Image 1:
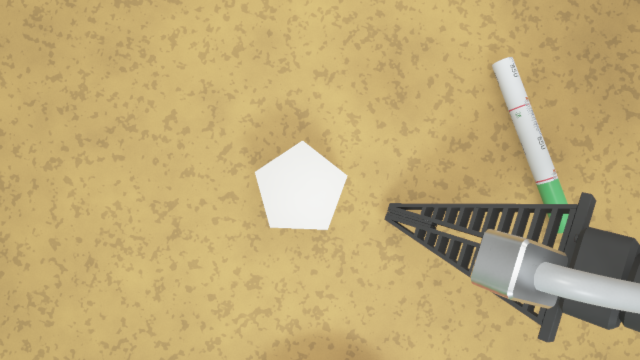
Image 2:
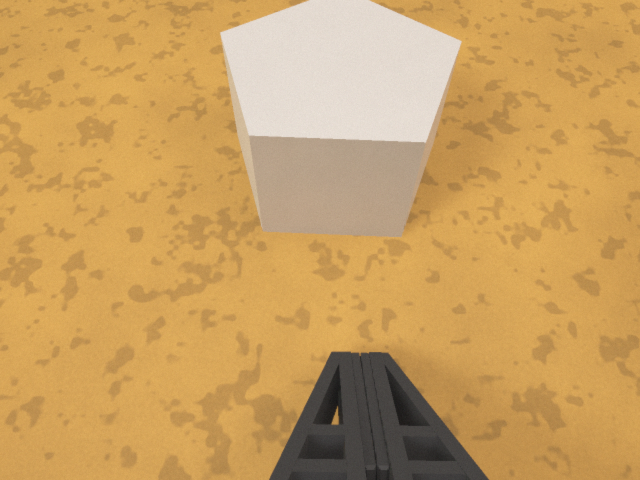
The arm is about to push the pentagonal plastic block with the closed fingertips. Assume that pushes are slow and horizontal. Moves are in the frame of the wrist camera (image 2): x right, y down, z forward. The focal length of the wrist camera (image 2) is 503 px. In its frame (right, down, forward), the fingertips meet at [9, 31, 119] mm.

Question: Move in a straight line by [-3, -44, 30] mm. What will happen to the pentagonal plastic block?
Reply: It slides along with almost no turn.

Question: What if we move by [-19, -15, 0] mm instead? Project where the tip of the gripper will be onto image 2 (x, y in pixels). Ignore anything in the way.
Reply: [278, 308]

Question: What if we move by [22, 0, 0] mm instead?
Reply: [450, 372]
